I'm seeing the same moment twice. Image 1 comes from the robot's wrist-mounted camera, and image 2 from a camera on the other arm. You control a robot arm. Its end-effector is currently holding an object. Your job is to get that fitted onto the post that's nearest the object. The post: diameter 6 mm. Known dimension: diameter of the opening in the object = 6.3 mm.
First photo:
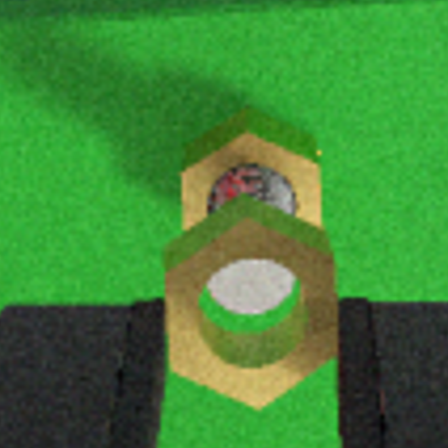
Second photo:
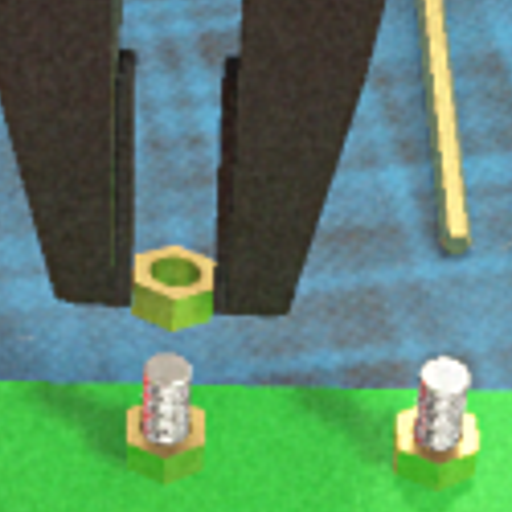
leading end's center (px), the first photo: (248, 281)
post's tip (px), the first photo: (249, 275)
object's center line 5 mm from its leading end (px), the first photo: (252, 313)
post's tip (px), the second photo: (166, 369)
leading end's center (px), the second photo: (171, 306)
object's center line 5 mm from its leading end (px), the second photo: (175, 272)
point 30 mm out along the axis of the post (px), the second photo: (171, 181)
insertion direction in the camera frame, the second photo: [0.03, 0.69, 0.72]
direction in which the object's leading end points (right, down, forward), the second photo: [-0.06, 0.77, 0.63]
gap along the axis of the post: 7.3 mm
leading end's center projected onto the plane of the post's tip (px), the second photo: (169, 349)
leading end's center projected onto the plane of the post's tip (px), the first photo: (250, 225)

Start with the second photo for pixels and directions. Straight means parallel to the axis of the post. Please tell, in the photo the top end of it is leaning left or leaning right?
right

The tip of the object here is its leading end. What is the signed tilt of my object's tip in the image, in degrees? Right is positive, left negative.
-5°

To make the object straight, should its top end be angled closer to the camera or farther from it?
It should be angled closer to the camera.

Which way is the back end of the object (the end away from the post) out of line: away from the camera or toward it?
Away from the camera

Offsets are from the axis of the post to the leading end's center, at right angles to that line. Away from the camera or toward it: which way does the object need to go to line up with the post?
toward

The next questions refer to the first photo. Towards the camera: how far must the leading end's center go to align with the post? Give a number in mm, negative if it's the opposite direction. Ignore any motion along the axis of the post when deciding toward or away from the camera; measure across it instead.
-3.4

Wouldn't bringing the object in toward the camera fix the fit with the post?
No
